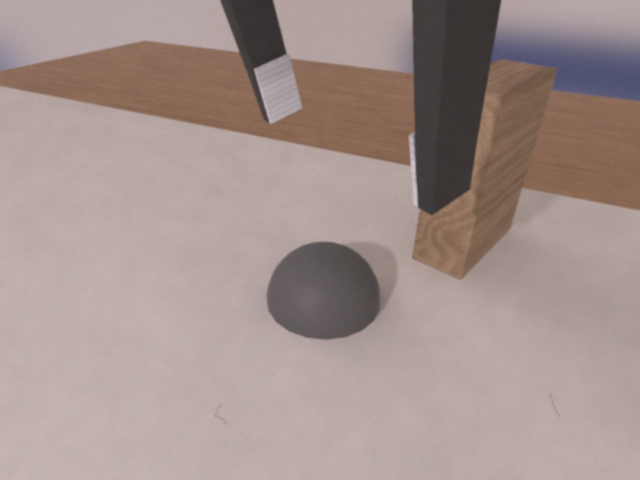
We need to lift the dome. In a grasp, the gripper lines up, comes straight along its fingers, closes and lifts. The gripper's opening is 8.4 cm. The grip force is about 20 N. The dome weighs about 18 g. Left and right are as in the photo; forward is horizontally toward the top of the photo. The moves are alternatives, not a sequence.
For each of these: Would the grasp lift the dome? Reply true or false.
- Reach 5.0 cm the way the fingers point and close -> false
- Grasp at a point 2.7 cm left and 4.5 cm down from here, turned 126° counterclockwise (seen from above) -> false
